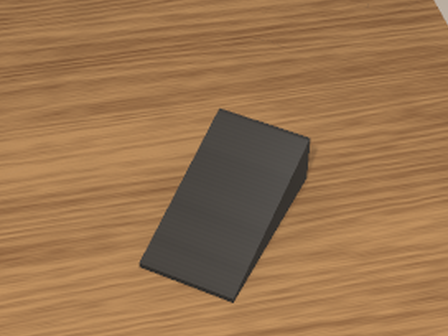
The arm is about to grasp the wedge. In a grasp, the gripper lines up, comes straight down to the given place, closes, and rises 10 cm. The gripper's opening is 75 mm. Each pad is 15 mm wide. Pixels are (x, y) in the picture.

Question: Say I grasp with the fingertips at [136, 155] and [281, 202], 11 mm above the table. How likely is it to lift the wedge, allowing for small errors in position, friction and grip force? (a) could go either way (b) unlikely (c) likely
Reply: a
